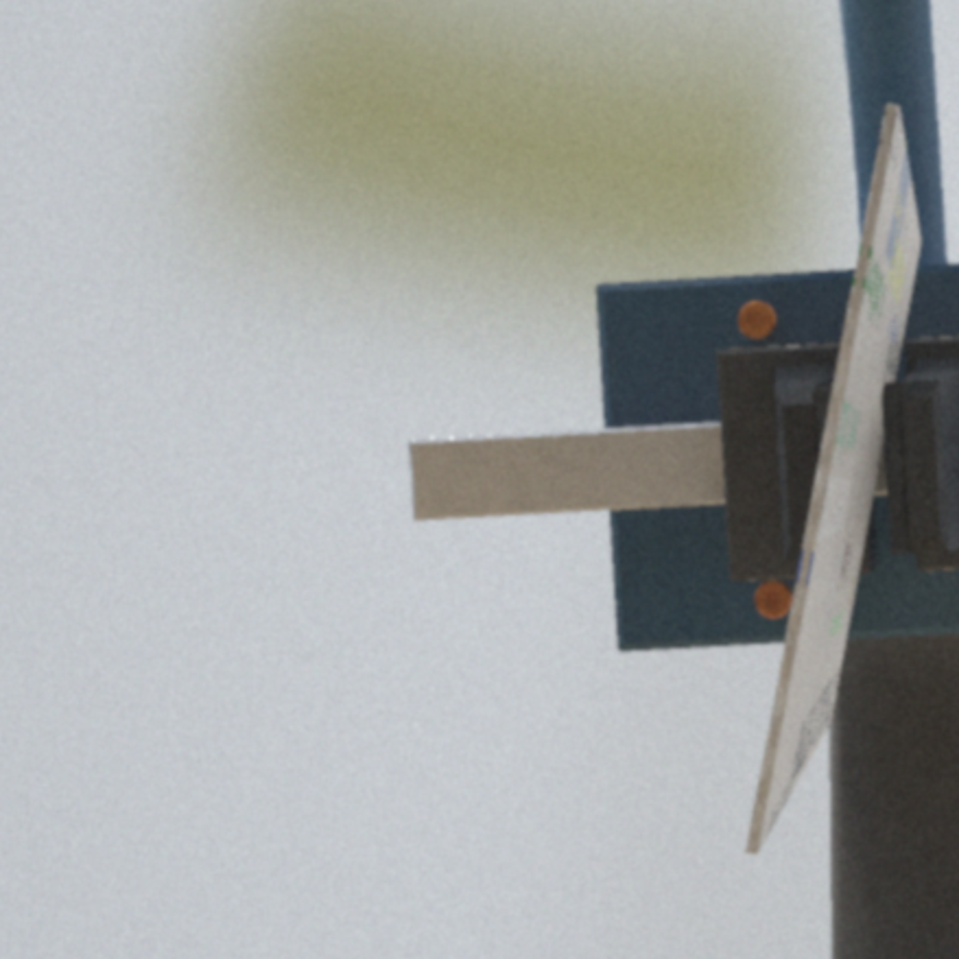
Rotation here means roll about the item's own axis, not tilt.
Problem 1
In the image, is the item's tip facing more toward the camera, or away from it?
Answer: toward

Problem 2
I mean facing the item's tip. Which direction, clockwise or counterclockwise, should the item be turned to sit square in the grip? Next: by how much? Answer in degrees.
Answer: counterclockwise, 13.9°

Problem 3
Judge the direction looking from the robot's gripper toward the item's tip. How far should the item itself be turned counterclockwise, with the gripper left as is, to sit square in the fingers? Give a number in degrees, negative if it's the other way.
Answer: -13.9

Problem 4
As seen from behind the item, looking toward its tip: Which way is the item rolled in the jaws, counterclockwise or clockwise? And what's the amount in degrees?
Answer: counterclockwise, 13.9°

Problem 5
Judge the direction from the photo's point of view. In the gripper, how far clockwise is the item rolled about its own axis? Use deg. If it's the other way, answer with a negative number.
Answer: 13.9
